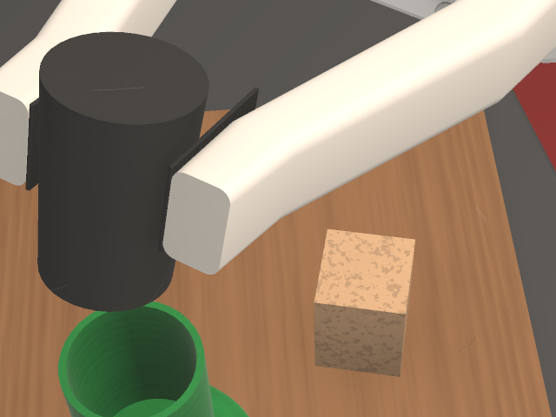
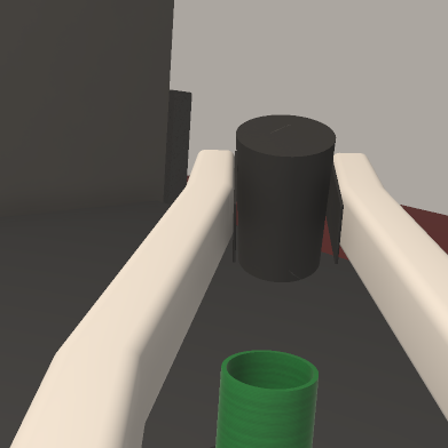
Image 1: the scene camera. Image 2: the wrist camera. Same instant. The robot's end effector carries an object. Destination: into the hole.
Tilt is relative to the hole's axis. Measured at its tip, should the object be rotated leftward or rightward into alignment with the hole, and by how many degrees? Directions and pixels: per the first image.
Rightward, 15°
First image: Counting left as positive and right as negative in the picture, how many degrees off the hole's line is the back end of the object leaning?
-15°
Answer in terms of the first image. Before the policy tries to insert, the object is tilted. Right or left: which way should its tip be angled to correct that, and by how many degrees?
Right, 15 degrees
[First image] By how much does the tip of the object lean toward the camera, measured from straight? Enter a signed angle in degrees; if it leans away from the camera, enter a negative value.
12°
